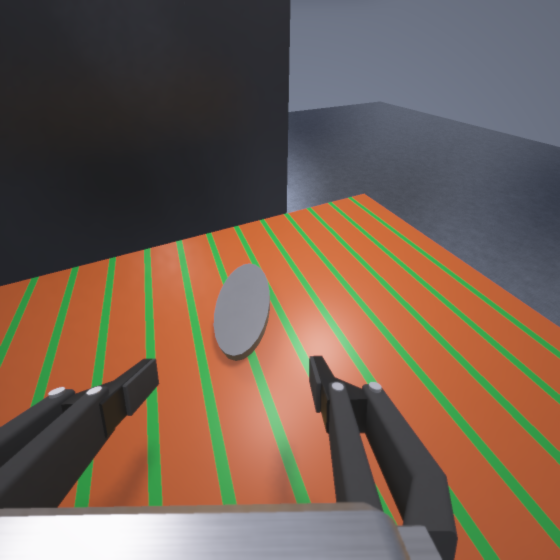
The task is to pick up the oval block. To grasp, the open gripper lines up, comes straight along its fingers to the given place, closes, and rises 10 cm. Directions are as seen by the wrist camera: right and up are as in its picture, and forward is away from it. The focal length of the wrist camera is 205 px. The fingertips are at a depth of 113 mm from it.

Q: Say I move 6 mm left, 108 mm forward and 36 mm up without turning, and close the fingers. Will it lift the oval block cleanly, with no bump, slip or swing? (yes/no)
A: yes

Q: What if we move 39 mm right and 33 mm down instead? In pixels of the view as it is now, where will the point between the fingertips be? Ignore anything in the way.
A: (304, 428)

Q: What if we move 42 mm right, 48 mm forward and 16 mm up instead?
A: (300, 322)
